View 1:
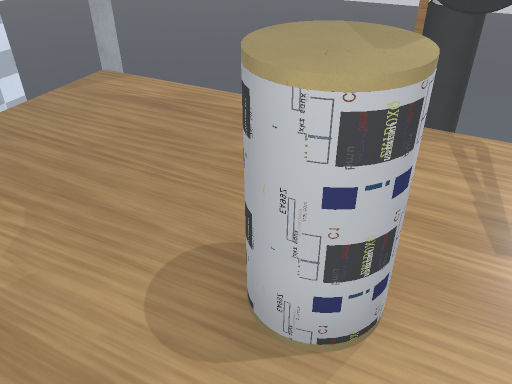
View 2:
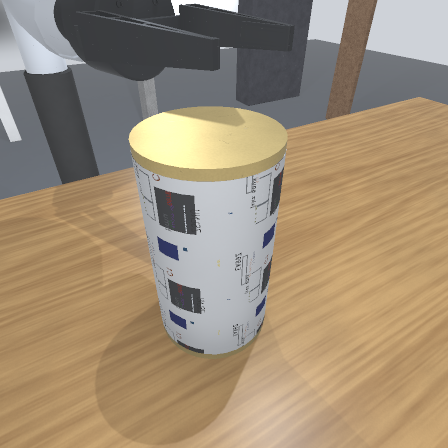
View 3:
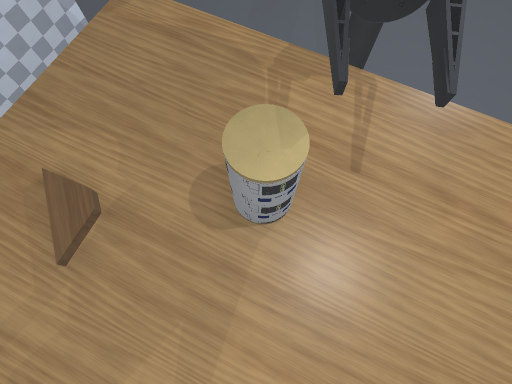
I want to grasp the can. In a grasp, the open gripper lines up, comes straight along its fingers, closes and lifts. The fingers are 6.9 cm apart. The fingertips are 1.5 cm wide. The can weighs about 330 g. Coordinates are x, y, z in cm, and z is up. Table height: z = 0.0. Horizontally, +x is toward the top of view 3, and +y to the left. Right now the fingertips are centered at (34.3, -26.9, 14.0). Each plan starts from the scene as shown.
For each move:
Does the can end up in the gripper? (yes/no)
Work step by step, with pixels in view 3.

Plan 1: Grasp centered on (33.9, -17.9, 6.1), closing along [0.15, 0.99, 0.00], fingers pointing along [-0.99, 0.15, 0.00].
Open fingertips: (231, 147) and (301, 156)
Their height above the table: 6.1 cm
Way in: clear.
The fingers overlap it by 1.0 cm from their tips.
They meet a corner or a slope.
That's too steep for friction to hold.
Answer: no

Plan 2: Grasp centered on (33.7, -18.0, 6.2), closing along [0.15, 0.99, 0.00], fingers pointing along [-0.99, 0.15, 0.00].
Open fingertips: (232, 147) and (303, 157)
Their height above the table: 6.2 cm
Way in: clear.
The fingers overlap it by 1.1 cm from their tips.
They meet a corner or a slope.
That's too steep for friction to hold.
Answer: no
